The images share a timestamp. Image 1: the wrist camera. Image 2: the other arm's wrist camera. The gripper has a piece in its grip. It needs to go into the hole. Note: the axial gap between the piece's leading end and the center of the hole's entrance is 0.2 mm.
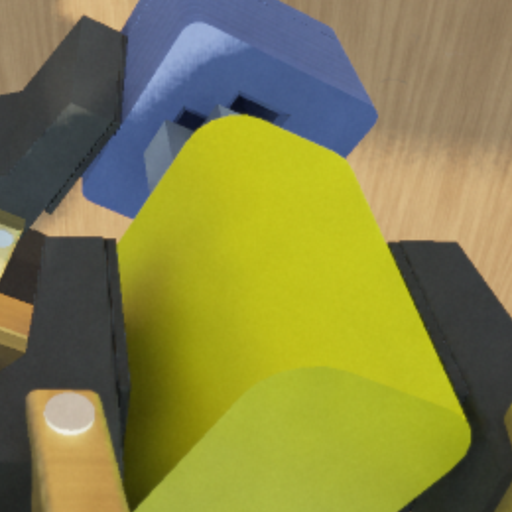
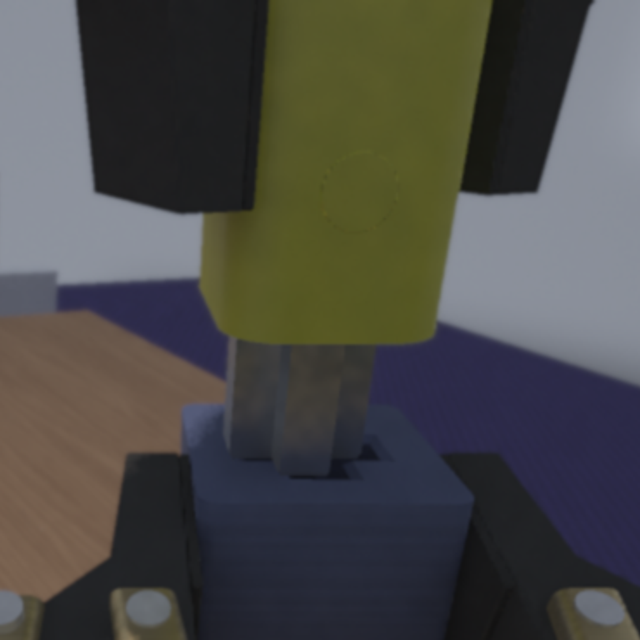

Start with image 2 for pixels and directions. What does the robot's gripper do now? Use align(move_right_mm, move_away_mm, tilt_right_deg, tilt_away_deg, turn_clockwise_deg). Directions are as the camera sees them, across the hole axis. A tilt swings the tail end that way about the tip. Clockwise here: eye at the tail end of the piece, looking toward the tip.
align(2.6, 1.9, 0, 0, 1)
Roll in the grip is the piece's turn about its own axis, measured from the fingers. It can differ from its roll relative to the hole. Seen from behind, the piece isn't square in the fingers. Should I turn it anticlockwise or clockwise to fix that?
anticlockwise
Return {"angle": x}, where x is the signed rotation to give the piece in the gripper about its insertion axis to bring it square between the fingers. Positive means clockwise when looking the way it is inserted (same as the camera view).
{"angle": -24}
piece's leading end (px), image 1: (203, 155)
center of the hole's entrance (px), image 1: (224, 155)
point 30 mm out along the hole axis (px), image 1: (259, 286)
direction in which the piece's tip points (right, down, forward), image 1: [0.02, -0.66, 0.75]
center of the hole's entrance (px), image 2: (310, 447)
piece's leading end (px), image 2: (289, 449)
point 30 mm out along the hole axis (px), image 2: (335, 217)
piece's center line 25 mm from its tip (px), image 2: (308, 260)
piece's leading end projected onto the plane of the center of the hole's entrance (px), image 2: (289, 450)
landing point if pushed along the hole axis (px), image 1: (203, 154)
